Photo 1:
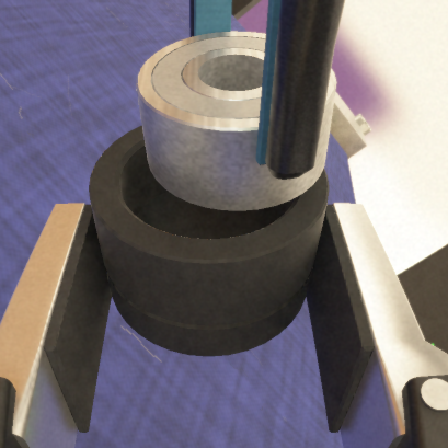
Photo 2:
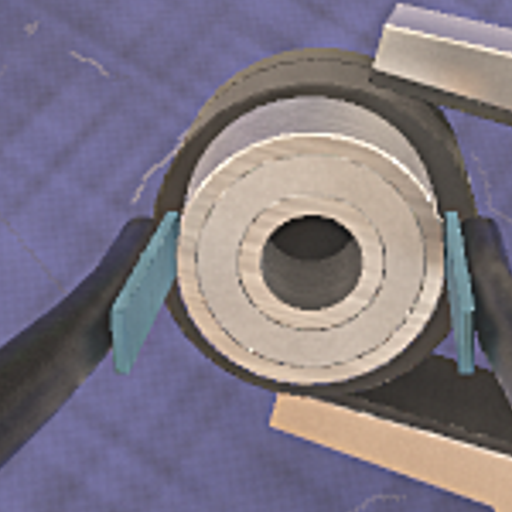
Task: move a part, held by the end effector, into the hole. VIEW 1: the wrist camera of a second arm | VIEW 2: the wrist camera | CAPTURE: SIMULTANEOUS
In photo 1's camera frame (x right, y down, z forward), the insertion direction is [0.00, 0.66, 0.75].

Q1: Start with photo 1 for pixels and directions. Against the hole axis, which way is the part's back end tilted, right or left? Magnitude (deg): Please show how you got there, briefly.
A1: Leading end at (236,147)
10 mm back along its center line: (236,97)
If it were straight, that would be at (238,95)
The difference has a component of 2.4 px left
At about 6.49 px/mm, that's 2.4 / 6.49 = 0.4 mm
Its back end leans asin(0.4 / 10) = 2° that way, so its leading end points right
Answer: 2° left
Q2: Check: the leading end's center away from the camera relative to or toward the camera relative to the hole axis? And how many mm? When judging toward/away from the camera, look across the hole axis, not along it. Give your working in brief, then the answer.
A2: Photo 1: leading end at (236,147), hole at (208,171)
Photo 2: leading end at (310,217), hole at (316,246)
Let g be the gap along the axis, d the offset away from photo 1's camera, and s the offset to the right in photo 1
s ≈ 4.6 mm
In photo 1 it looks 4.1 mm out along the axis: 0.79 g + 0.61 d - 0.02 s = 4.1
In photo 2 it looks -1.0 mm across the axis (right is positive): -0.98 d + 0.19 s = -1.0
Solving: g = 3.8 mm, d = 1.9 mm
Answer: 1.9 mm away
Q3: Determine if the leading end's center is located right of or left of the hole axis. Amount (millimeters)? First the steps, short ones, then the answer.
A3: Leading end at (236,147), hole at (208,171)
Gap along the axis ≈ 3.8 mm
Pushed straight in, it lands at (235,165)
Its miss has a component of 26.7 px right
Scale that way ≈ 5.88 px/mm
Offset = 26.7 / 5.88 = 4.5 mm
Answer: 4.5 mm right
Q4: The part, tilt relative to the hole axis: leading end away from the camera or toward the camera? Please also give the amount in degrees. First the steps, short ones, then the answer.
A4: Leading end at (236,147)
10 mm back along its center line: (236,97)
If it were straight, that would be at (238,95)
The difference has a component of 1.8 px toward the camera
At about 3.07 px/mm, that's 1.8 / 3.07 = 0.6 mm
Its back end leans asin(0.6 / 10) = 3° that way, so its leading end points away from the camera
Answer: 3° away
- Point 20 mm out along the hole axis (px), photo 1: (208,64)
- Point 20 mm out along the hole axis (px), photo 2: (309,303)
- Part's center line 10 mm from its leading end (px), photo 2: (311,247)
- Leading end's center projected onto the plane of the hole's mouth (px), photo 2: (312,208)
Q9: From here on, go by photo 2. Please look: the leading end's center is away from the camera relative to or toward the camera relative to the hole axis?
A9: Toward
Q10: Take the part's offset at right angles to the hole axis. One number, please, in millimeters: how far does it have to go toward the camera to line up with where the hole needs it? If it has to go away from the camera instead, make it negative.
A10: -4.8 mm
